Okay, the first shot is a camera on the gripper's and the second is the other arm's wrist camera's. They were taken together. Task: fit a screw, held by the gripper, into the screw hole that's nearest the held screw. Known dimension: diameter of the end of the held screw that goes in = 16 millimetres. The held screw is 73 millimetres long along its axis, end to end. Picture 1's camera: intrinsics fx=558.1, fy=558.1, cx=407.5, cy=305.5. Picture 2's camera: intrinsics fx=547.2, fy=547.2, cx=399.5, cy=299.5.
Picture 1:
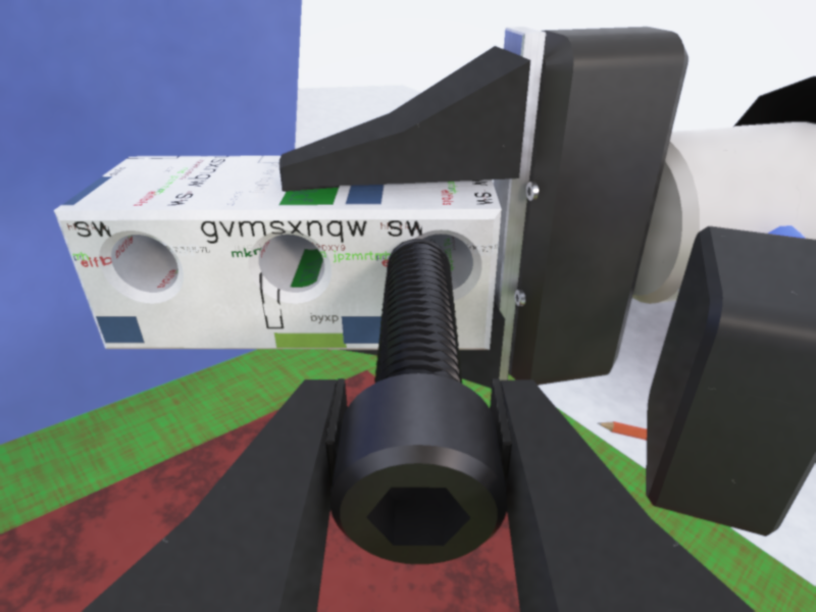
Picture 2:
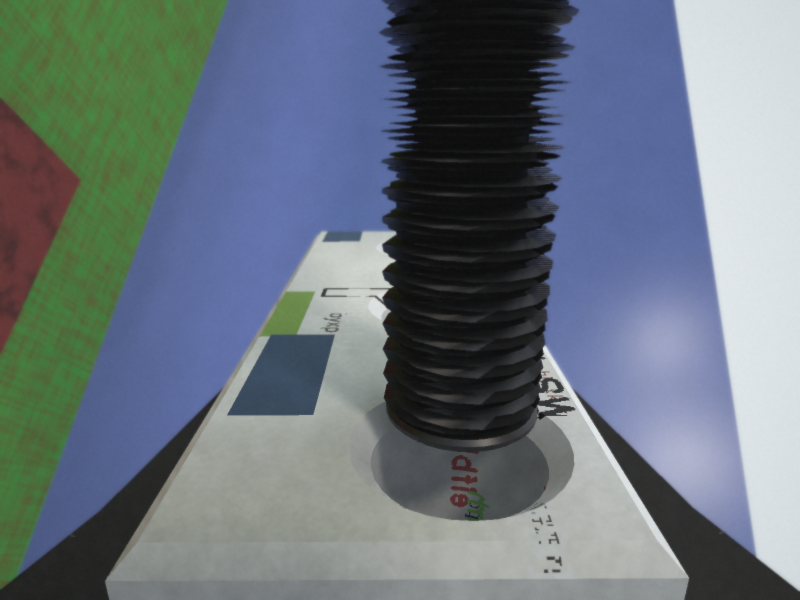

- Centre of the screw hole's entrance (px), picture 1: [440, 268]
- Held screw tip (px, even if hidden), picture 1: [418, 265]
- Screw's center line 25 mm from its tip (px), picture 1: [418, 322]
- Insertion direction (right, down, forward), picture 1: [0.02, -0.53, 0.84]
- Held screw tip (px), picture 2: [460, 410]
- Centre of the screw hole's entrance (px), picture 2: [459, 442]
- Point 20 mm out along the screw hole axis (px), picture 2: [468, 232]
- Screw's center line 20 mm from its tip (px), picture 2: [468, 217]
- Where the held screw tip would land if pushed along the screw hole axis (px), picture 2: [460, 411]
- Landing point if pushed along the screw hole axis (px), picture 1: [418, 265]
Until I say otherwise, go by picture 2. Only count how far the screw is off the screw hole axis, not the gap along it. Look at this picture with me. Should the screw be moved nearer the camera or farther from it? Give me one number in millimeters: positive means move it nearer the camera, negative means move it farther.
+5 mm
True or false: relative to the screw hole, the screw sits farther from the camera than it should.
True
